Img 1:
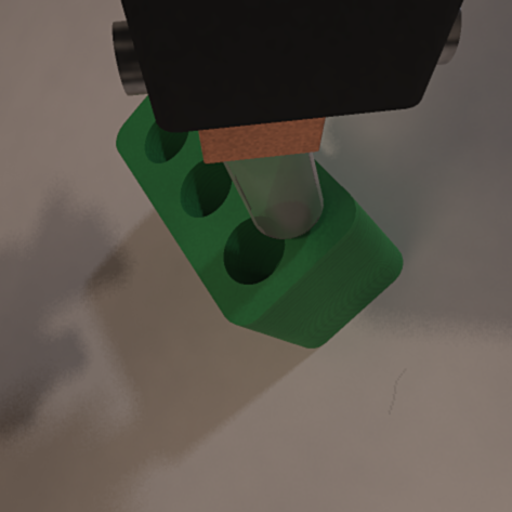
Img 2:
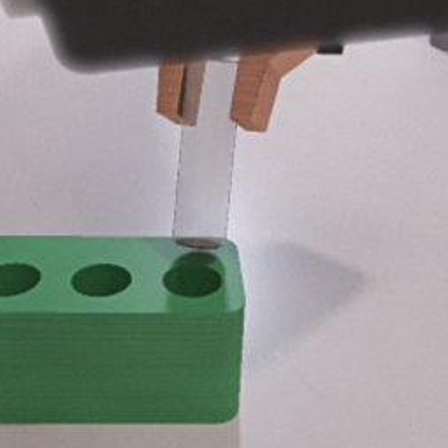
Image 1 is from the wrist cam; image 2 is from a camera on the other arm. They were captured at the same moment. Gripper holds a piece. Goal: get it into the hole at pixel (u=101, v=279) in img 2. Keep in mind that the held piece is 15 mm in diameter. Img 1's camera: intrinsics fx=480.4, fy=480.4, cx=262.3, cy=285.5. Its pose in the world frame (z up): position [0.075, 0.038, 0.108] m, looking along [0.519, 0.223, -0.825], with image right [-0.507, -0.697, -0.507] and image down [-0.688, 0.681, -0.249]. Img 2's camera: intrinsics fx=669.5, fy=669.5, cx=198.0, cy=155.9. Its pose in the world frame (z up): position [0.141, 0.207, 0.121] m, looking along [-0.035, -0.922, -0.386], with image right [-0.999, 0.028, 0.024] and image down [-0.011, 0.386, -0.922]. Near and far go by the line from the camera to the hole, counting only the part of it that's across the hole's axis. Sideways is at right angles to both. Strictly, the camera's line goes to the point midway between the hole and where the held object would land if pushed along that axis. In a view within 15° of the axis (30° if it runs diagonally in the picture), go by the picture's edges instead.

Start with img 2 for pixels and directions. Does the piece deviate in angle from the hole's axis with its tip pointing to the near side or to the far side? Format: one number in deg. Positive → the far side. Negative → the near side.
-17.2
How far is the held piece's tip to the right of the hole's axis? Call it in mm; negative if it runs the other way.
26.1
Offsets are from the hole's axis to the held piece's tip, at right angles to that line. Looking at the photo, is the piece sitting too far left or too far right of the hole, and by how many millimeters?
Too far right, 26.1 mm
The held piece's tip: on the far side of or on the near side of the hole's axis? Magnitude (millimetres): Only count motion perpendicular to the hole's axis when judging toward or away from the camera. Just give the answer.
Far side, 11.0 mm
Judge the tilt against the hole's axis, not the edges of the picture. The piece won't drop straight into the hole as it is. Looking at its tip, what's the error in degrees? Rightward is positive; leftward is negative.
-5.0°
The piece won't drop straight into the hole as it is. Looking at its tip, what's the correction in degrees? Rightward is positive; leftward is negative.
+5.0°
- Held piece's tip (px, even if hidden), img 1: [287, 209]
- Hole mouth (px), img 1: [205, 187]
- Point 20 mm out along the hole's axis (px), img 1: [147, 147]
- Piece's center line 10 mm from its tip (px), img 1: [277, 180]
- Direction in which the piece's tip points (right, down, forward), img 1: [0.24, 0.39, 0.89]
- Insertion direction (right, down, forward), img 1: [0.51, 0.25, 0.83]
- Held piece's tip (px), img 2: [198, 243]
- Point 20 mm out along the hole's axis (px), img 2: [99, 211]
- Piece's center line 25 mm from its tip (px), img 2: [206, 153]
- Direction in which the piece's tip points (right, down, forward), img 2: [-0.09, 0.99, 0.09]
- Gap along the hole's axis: 4.1 mm
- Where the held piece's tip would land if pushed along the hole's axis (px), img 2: [198, 256]
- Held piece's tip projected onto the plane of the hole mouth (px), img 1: [296, 216]
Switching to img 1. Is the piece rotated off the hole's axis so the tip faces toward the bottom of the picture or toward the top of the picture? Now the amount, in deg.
Down, 16.1°
